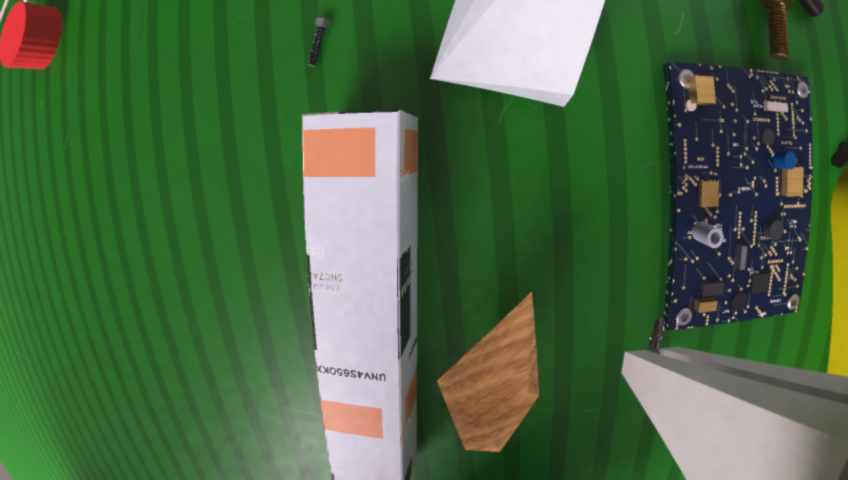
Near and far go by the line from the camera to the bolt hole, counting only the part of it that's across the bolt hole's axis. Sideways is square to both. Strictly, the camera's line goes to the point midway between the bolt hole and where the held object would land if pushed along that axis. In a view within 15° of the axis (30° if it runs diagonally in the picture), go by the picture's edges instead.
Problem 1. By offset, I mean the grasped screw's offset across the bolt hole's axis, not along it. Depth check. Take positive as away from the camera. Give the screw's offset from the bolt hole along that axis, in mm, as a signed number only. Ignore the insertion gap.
-10.8
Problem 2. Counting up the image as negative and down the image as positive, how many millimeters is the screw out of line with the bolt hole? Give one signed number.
+30.0 mm
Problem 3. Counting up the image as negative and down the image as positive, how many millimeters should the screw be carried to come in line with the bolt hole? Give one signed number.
-30.0 mm
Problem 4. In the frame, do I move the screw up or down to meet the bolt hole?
up
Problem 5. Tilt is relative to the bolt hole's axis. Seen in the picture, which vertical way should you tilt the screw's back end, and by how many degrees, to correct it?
Up, 28°
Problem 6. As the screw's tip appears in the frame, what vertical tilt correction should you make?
Tip tilted down
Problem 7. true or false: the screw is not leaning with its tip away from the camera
false
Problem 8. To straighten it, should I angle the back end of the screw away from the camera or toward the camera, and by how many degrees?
Away from the camera, 17 degrees
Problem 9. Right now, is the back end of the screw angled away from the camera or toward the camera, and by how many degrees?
Toward the camera, 17 degrees
